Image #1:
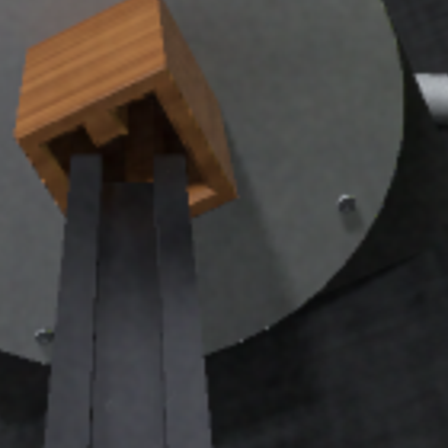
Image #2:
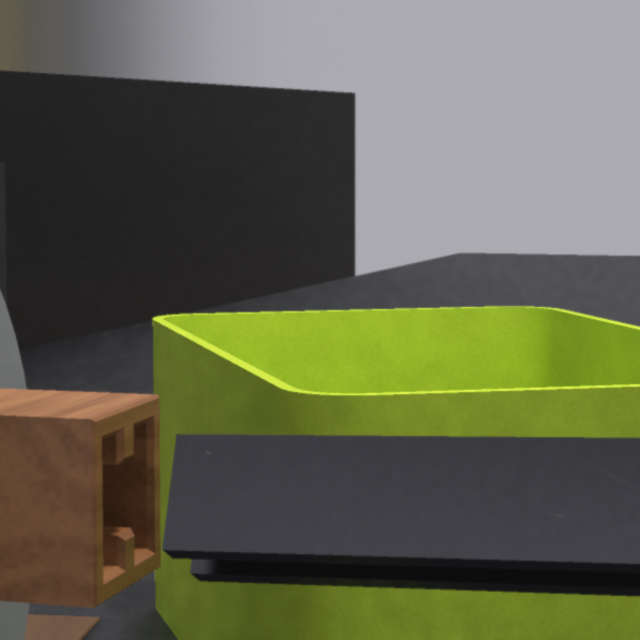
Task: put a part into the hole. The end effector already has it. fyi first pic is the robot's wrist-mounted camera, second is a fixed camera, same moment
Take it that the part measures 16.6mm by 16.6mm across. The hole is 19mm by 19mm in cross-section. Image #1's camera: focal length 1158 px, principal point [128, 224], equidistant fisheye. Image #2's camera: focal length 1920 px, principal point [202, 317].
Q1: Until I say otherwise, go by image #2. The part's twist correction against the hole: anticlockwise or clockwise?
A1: The twist correction is anticlockwise.

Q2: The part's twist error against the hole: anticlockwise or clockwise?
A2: The twist error is clockwise.

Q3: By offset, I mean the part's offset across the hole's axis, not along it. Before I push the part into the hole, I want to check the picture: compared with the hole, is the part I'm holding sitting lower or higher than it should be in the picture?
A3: lower

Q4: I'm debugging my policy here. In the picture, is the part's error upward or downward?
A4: Downward

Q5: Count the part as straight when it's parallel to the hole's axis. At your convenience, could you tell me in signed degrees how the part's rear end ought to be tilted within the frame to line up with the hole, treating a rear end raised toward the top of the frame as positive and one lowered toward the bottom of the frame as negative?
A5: -2.1°

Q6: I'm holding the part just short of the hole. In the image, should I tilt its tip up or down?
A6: Up

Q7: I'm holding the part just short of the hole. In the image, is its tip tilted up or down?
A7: Down
